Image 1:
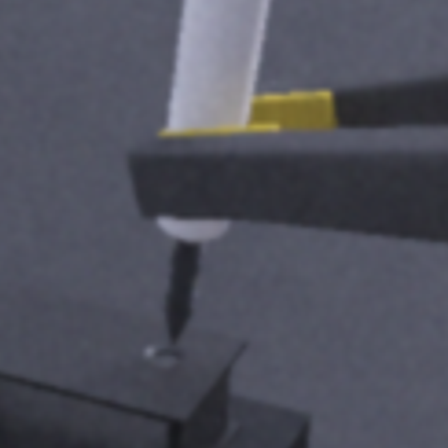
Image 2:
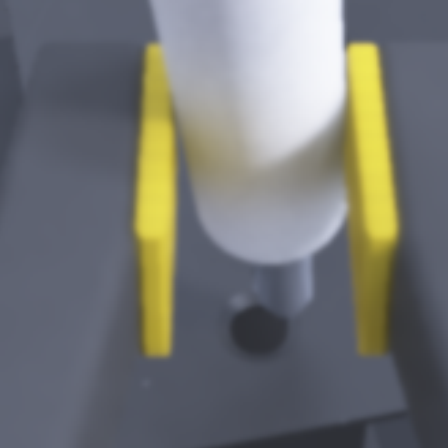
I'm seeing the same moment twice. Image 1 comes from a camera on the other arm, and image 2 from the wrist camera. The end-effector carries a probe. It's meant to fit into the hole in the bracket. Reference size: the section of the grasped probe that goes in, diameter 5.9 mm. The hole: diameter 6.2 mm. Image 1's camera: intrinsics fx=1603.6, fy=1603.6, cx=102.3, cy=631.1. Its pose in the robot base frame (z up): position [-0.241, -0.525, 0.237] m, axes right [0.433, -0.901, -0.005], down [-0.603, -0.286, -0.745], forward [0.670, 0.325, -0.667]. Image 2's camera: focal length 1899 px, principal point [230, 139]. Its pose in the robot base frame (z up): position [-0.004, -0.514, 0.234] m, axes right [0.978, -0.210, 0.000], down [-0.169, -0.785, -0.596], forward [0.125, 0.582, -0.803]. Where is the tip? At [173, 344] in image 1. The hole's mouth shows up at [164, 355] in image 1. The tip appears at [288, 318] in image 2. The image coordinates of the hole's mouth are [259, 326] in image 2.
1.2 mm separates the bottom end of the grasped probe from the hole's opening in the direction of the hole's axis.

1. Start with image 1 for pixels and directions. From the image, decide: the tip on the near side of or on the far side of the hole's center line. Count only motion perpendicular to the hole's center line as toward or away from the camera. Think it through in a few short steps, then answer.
Image 1: tip at [173, 344], hole at [164, 355]
Image 2: tip at [288, 318], hole at [259, 326]
Let g be the gap along the axis, d the offset away from image 1's camera, and s the offset to the right in image 1
s ≈ 1.6 mm
In image 1 it looks 2.4 mm out along the axis: 0.85 g + 0.53 d = 2.4
In image 2 it looks 3.1 mm across the axis (right is positive): 0.8 d + 0.6 s = 3.1
Solving: g = 1.2 mm, d = 2.7 mm
Answer: far side

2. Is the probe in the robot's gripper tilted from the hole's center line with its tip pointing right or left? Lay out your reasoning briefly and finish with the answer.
Tip at [173, 344]
50 mm back along its center line: [205, 135]
If it were straight, that would be at [179, 112]
The difference has a component of 26.2 px right
At about 5.42 px/mm, that's 26.2 / 5.42 = 4.8 mm
Its top leans asin(4.8 / 50) = 6° that way, so its tip points left
Answer: left

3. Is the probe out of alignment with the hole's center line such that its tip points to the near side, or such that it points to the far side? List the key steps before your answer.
If it were straight, the probe would be seen about 58° from end-on
It's seen about 49° from end-on
Its top leans 58 - 49 = 9° to the near side, so its tip points to the far side
Answer: far side

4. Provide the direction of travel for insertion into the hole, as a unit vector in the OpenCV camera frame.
[0.00, 0.74, 0.67]

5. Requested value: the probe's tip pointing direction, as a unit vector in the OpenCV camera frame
[-0.08, 0.62, 0.78]

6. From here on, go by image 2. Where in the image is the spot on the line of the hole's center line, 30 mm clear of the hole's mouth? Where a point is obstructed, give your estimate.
[262, 162]

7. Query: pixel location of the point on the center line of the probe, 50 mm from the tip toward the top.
[259, 101]

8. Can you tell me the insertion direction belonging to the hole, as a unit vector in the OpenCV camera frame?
[0.00, 0.60, 0.80]

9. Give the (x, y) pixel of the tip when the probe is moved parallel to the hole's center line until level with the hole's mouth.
[288, 324]

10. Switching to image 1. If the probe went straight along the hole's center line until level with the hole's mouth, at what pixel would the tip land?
[173, 349]
